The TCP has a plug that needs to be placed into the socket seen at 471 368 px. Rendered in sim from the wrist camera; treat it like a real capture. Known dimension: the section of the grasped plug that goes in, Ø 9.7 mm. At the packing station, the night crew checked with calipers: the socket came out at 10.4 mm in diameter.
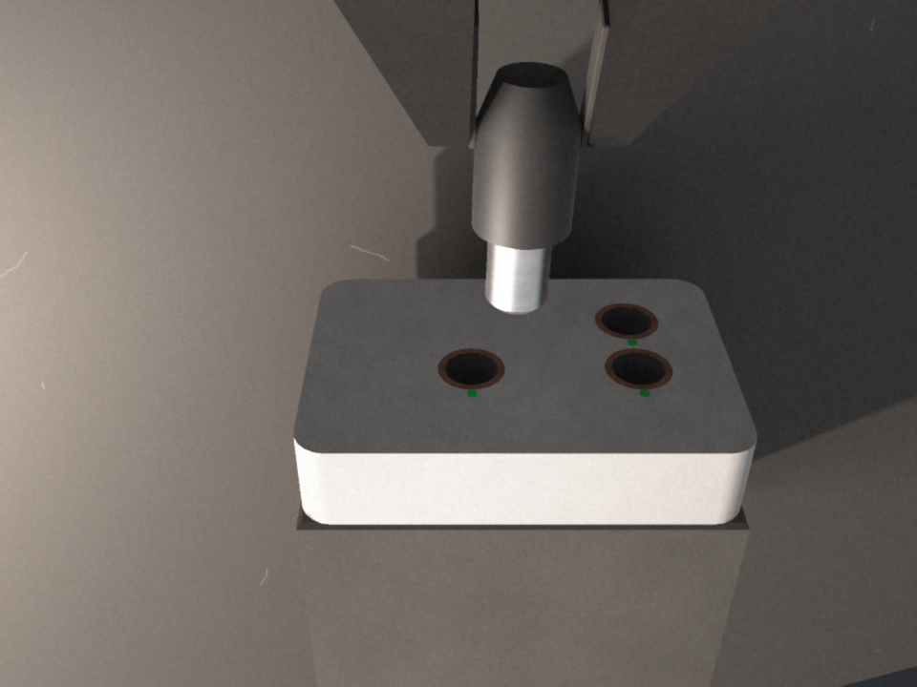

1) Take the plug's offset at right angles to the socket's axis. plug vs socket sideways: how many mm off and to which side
7.4 mm, right
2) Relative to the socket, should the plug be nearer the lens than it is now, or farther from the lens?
Farther
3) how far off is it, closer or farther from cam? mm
closer, 23.7 mm
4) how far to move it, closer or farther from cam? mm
farther, 23.7 mm
